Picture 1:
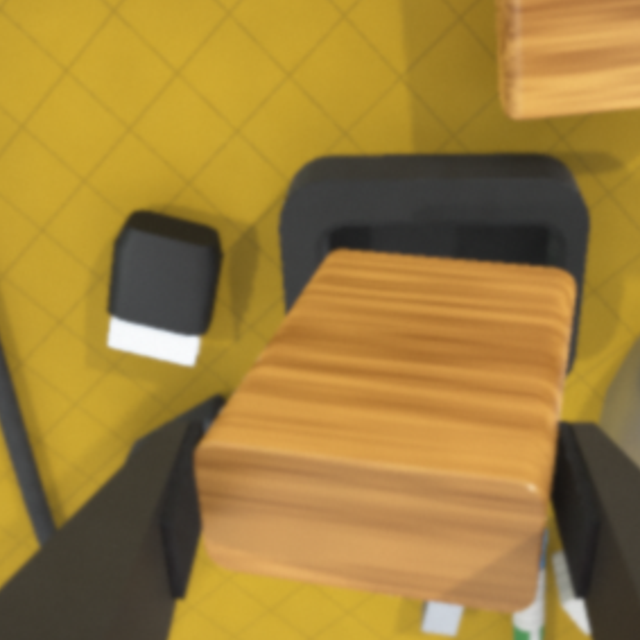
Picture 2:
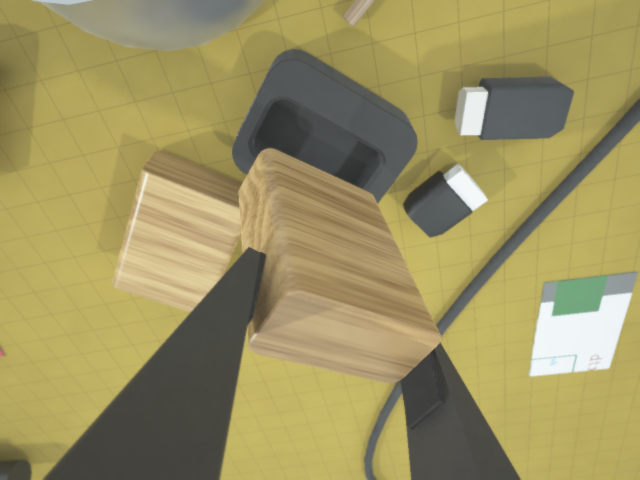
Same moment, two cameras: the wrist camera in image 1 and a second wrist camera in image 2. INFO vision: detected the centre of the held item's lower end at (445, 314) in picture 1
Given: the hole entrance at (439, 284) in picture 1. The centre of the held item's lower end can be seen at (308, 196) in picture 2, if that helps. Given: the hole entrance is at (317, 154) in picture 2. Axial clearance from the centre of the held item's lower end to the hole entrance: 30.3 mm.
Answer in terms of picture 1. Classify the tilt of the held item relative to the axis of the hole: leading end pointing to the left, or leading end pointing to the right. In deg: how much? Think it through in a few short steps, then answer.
Leading end at (445, 314)
50 mm back along its center line: (397, 441)
If it were straight, that would be at (453, 442)
The difference has a component of 56.0 px to the left
At about 5.86 px/mm, that's 56.0 / 5.86 = 9.6 mm
Its tail end leans asin(9.6 / 50) = 11° that way, so its leading end points to the right
Answer: Right, 11°
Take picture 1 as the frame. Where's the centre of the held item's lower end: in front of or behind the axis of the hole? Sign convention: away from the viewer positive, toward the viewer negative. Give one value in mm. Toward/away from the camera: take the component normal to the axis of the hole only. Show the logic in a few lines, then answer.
Picture 1: leading end at (445, 314), hole at (439, 284)
Picture 2: leading end at (308, 196), hole at (317, 154)
Let g be the gap along the axis, d the offset away from picture 1's camera, and s the offset to the right in picture 1
s ≈ 0.9 mm
In picture 1 it looks 6.4 mm out along the axis: 0.4 g + 0.91 d = 6.4
In picture 2 it looks 16.8 mm out along the axis: 0.39 g - 0.83 d - 0.4 s = 16.8
Solving: g = 30.5 mm, d = -6.4 mm
Answer: -6.4
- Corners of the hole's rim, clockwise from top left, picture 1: (321, 229), (560, 227), (550, 336), (327, 336)
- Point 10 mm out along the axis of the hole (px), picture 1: (440, 301)
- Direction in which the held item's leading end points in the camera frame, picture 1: [0.22, -0.56, 0.80]
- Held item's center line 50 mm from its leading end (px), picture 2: (332, 282)
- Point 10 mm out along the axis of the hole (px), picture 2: (317, 163)
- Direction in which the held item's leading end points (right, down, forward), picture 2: [-0.17, -0.62, 0.76]
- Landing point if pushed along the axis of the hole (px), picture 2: (309, 165)
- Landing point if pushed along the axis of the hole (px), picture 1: (441, 259)
